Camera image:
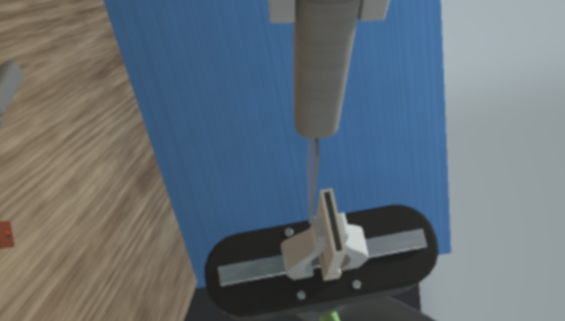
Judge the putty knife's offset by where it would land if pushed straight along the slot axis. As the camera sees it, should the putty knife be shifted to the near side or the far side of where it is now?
the near side
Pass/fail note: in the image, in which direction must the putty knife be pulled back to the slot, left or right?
Right
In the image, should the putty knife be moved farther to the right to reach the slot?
Yes
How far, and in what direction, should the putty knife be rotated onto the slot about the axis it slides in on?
9 degrees counterclockwise
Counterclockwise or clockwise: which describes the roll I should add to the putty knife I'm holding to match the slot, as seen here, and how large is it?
Counterclockwise, 9°.
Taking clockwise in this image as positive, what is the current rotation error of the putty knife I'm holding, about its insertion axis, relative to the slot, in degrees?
+9°
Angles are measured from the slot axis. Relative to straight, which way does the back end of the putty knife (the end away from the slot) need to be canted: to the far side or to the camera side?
Camera side
